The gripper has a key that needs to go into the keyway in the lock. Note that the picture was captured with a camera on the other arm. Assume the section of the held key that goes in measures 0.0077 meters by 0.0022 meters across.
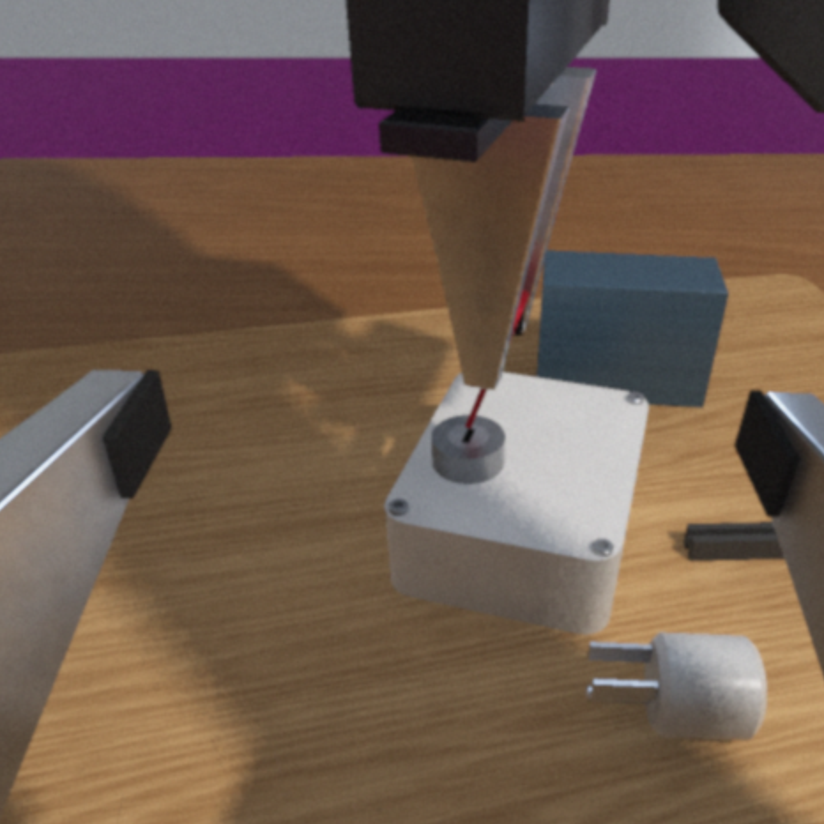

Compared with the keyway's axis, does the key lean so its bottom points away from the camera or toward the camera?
Away
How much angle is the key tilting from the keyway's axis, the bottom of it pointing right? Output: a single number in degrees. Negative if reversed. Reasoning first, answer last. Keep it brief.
Bottom at (468, 425)
50 mm back along its center line: (515, 314)
If it were straight, that would be at (468, 288)
The difference has a component of 45.6 px right
At about 3.41 px/mm, that's 45.6 / 3.41 = 13.4 mm
Its top leans asin(13.4 / 50) = 16° that way, so its bottom points left
So: -16
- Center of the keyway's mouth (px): (468, 435)
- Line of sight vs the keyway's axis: 54°
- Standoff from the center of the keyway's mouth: 2.8 mm
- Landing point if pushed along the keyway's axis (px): (468, 432)
